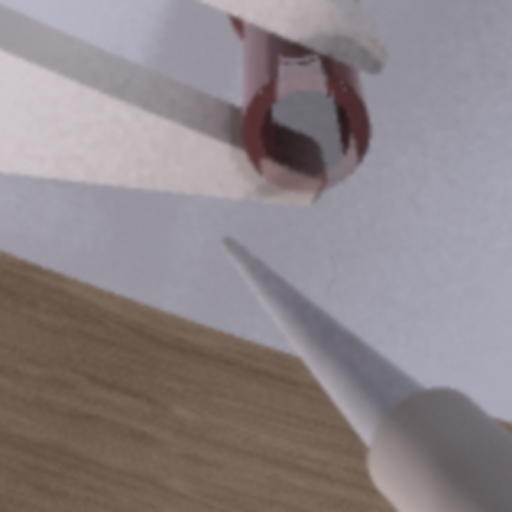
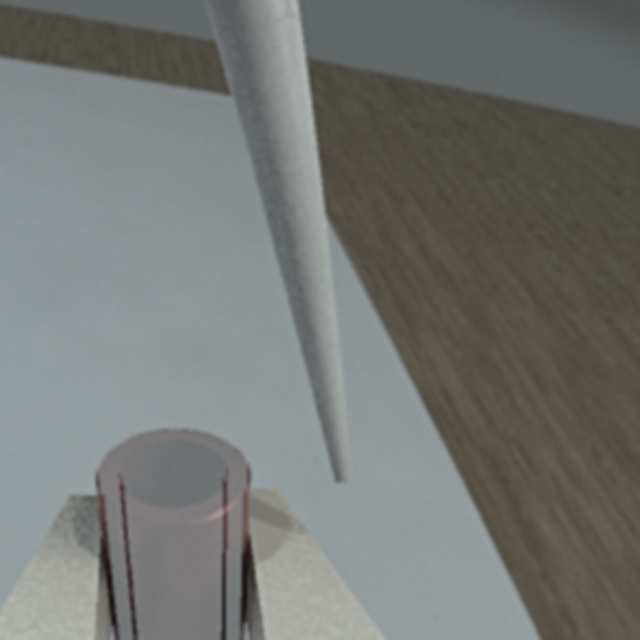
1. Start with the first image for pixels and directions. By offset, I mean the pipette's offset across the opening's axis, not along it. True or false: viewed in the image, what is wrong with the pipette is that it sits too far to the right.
False

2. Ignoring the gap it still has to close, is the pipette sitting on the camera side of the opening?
No

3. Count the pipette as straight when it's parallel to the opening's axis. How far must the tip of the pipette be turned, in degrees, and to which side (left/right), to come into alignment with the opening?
21 degrees, right

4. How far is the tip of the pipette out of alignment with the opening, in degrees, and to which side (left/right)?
21 degrees, left
